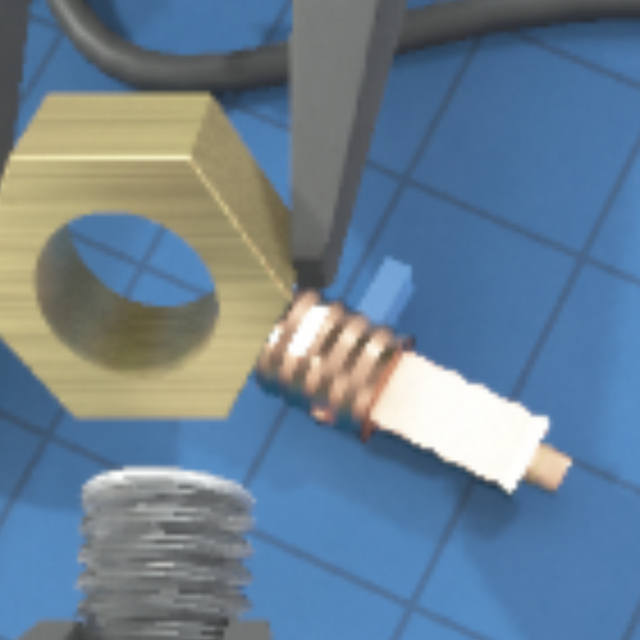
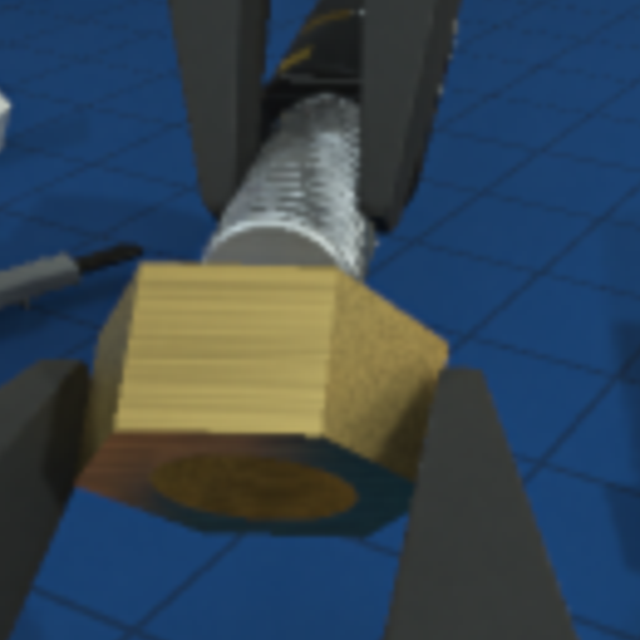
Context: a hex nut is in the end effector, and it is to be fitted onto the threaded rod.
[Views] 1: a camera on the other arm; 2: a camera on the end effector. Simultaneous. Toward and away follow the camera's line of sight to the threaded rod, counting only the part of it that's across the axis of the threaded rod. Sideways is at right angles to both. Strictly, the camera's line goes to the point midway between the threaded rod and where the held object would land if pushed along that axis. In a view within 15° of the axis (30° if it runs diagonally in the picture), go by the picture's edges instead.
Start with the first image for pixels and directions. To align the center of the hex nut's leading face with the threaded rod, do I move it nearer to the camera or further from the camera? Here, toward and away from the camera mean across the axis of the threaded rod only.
further
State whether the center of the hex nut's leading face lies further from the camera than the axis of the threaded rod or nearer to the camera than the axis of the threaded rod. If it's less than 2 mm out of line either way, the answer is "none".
nearer
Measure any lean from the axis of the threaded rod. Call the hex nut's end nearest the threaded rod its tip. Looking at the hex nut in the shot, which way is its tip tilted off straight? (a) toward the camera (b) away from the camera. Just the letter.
a
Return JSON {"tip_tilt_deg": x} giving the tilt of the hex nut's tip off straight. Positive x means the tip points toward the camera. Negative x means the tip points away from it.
{"tip_tilt_deg": 34.1}
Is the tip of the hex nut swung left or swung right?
It's swung left.
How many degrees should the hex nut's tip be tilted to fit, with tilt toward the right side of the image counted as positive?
8.1°
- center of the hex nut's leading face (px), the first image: (127, 299)
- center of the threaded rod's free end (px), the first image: (169, 493)
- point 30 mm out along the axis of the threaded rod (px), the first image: (178, 250)
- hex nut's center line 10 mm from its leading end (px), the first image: (142, 257)
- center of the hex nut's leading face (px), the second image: (272, 336)
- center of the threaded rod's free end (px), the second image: (276, 293)
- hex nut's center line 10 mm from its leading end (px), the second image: (262, 425)
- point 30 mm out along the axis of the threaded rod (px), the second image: (219, 430)
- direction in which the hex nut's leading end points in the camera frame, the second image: [0.04, -0.92, 0.38]
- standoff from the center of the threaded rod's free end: 20.8 mm
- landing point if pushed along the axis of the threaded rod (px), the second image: (306, 250)
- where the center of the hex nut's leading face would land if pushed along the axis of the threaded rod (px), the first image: (119, 477)
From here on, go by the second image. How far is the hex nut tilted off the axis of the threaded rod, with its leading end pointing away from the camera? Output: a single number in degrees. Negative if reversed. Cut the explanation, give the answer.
-32.6
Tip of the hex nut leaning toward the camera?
Yes
